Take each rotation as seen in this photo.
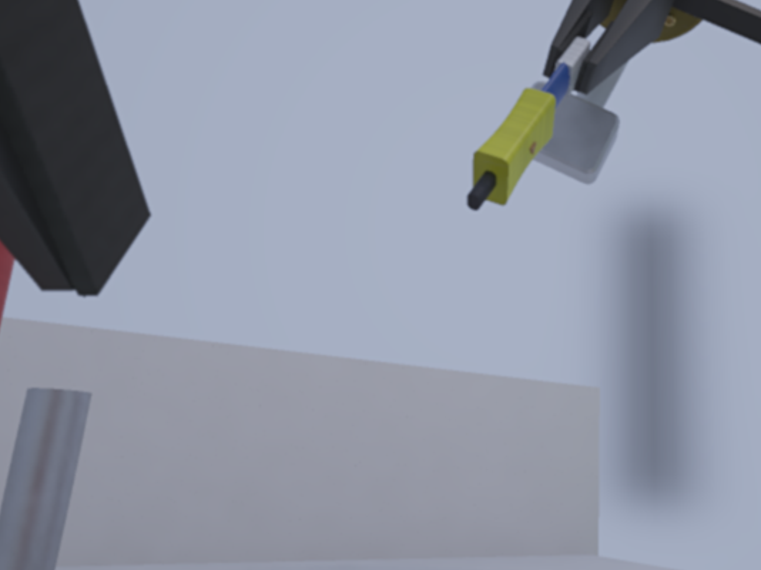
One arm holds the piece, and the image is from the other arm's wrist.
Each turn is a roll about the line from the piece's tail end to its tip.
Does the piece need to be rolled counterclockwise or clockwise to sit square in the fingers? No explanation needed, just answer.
Clockwise
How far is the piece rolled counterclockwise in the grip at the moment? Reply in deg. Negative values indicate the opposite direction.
10
